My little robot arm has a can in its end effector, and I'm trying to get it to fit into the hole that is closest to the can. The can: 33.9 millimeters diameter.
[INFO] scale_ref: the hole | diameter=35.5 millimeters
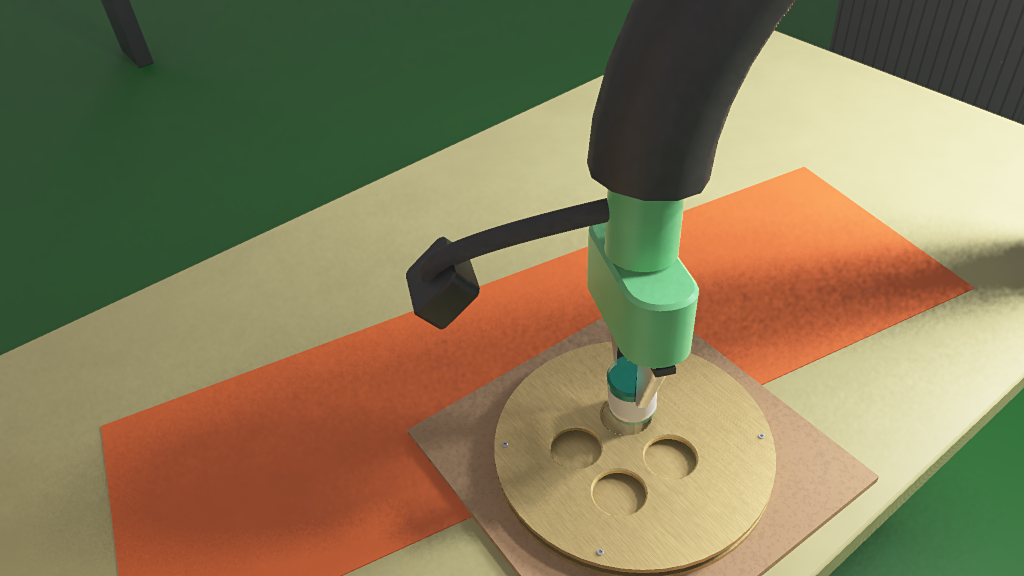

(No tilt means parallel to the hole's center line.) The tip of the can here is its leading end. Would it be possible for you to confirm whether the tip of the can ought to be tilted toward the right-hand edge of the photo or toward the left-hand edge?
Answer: It ought to be tilted toward the left-hand edge.

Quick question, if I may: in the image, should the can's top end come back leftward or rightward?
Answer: It should come back 2.4° rightward.

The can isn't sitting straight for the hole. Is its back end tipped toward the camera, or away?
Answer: Toward

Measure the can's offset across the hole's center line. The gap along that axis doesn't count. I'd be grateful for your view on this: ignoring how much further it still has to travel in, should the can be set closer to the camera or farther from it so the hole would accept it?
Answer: closer

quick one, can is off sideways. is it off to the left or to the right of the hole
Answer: to the right

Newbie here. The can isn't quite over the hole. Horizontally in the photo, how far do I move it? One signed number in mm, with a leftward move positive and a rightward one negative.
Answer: +5 mm

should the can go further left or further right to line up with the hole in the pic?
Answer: further left
